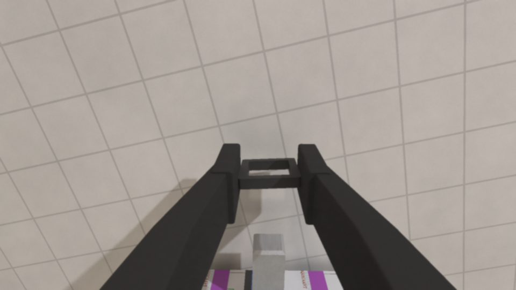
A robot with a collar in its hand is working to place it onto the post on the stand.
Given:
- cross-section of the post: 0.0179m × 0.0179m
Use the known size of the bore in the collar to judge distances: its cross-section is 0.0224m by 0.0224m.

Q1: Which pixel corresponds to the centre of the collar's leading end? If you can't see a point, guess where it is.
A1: x=269, y=177
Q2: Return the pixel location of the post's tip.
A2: x=268, y=241
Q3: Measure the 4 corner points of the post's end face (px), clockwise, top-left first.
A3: x=256, y=233, x=280, y=233, x=282, y=250, x=255, y=250
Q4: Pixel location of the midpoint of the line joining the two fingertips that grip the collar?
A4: x=268, y=165
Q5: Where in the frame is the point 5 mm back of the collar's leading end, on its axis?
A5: x=268, y=168
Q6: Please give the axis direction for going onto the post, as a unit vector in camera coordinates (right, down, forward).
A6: [0.00, 0.95, 0.32]
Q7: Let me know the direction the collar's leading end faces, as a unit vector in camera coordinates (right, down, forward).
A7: [0.04, 0.96, 0.26]
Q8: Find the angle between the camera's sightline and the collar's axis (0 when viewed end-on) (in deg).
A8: 68°
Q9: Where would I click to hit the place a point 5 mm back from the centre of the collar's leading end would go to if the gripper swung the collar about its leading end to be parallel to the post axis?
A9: x=269, y=168
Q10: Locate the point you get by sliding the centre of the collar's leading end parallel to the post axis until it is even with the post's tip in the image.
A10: x=268, y=238
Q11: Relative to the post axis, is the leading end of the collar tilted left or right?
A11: Right
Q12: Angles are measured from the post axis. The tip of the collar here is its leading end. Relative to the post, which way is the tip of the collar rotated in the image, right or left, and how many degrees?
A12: Right, 2 degrees
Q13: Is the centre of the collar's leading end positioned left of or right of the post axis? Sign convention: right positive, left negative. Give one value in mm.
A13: -0.2
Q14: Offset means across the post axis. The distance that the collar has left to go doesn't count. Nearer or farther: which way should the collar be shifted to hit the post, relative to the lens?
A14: Nearer
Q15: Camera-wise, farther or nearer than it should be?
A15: Farther
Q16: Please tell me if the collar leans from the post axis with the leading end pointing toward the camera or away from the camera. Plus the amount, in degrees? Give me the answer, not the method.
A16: Toward, 3°
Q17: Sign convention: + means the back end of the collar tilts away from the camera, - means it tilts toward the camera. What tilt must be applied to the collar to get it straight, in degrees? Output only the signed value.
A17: -3
